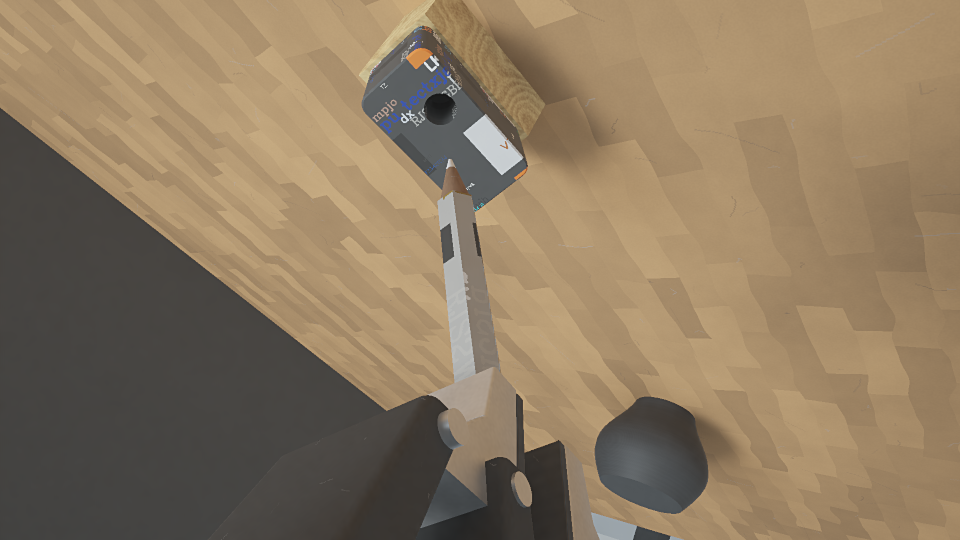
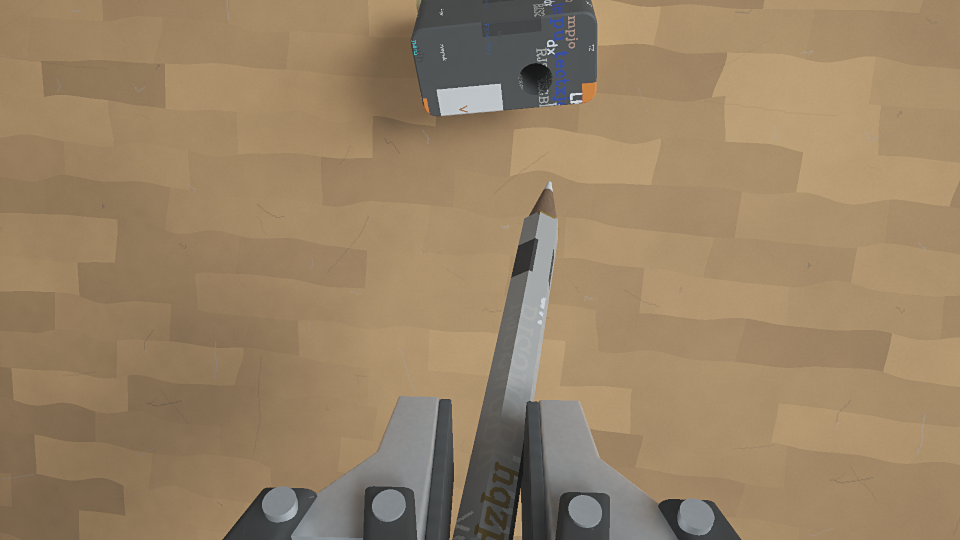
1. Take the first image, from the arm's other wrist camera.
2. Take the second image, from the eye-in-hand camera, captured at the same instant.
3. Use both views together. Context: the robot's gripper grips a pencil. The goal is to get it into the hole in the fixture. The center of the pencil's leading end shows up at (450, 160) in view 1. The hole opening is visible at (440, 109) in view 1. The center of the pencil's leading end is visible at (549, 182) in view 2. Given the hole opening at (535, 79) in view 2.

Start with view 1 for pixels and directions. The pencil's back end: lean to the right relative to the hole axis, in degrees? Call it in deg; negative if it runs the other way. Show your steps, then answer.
Leading end at (450, 160)
50 mm back along its center line: (466, 286)
If it were straight, that would be at (454, 259)
The difference has a component of 11.7 px to the right
At about 4.66 px/mm, that's 11.7 / 4.66 = 2.5 mm
Its back end leans asin(2.5 / 50) = 3° that way, so its leading end points to the left
Final answer: 3
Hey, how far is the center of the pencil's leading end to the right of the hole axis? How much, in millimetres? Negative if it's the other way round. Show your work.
Leading end at (450, 160), hole at (440, 109)
Gap along the axis ≈ 53.6 mm
Pushed straight in, it lands at (447, 96)
Its miss has a component of 7.4 px to the right
Scale that way ≈ 2.85 px/mm
Offset = 7.4 / 2.85 = 2.6 mm
Final answer: 2.6
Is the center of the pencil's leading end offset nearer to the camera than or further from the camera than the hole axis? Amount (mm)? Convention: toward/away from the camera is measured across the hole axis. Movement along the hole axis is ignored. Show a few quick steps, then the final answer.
View 1: leading end at (450, 160), hole at (440, 109)
View 2: leading end at (549, 182), hole at (535, 79)
Let g be the gap along the axis, d the offset away from view 1's camera, and s the offset to the right in view 1
s ≈ 2.6 mm
In view 1 it looks 13.7 mm out along the axis: 0.34 g + 0.94 d - 0.02 s = 13.7
In view 2 it looks 28.4 mm out along the axis: 0.45 g - 0.59 d + 0.67 s = 28.4
Solving: g = 53.2 mm, d = -4.6 mm
Final answer: 4.6 mm nearer
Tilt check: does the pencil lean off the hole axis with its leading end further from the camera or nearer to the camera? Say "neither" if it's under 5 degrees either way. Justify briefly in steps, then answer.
If it were straight, the pencil would be seen about 24° from end-on
It's seen about 33° from end-on
Its back end leans 33 - 24 = 9° further from the camera, so its leading end points nearer to the camera
Final answer: Nearer
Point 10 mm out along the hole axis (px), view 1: (440, 119)
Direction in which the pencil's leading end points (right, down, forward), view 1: [-0.11, -0.68, 0.72]
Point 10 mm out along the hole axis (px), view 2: (536, 93)
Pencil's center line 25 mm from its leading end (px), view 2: (539, 236)
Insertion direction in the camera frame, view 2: [0.03, -0.69, 0.72]
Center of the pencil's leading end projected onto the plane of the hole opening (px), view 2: (541, 92)
